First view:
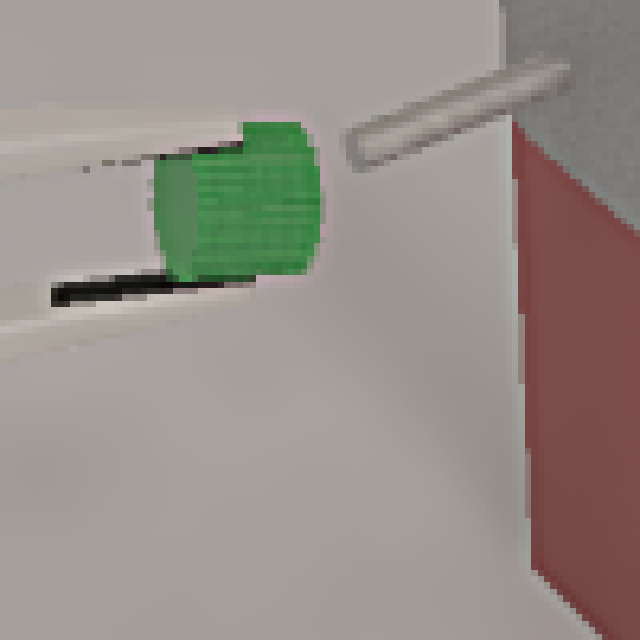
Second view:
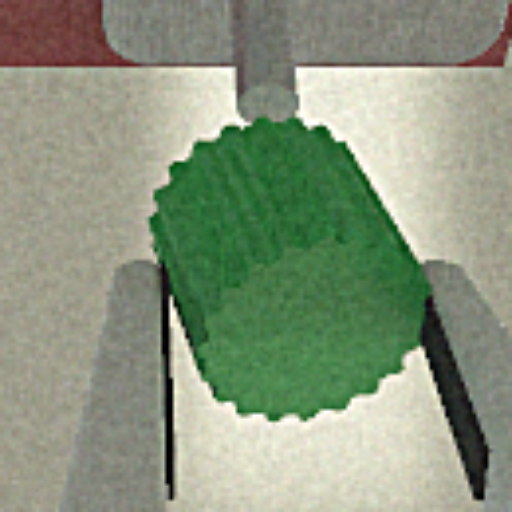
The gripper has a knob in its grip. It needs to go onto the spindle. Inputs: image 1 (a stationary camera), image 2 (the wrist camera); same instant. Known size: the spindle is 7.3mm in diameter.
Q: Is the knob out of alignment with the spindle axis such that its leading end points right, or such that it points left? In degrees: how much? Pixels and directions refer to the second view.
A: 14 degrees left

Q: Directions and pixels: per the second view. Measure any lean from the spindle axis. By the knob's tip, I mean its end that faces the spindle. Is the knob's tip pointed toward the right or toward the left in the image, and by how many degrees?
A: Toward the left, 14°

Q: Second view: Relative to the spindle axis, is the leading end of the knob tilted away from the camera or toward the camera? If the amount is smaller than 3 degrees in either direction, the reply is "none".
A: away

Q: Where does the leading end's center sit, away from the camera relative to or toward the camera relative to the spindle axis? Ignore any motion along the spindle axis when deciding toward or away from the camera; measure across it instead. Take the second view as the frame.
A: away

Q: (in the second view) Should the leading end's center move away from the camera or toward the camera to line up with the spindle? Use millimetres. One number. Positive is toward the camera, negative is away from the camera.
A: +2.7
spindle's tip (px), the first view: (353, 151)
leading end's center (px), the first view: (296, 197)
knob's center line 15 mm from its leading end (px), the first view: (207, 201)
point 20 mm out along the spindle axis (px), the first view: (245, 194)
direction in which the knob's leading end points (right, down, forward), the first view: [0.96, -0.04, 0.27]
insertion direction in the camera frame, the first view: [0.89, -0.34, 0.31]
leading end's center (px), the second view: (255, 206)
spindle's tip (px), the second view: (267, 106)
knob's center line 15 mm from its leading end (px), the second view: (298, 296)
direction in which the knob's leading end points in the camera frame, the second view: [-0.23, -0.54, 0.81]
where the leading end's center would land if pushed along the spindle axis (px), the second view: (249, 123)
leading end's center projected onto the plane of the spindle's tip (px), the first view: (363, 170)

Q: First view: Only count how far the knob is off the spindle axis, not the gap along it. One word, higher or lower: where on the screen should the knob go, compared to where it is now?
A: higher

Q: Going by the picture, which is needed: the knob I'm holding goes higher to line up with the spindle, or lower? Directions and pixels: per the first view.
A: higher

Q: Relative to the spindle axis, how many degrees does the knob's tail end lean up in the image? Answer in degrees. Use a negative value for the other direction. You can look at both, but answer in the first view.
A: +18

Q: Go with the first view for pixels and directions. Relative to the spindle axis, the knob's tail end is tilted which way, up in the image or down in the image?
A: up
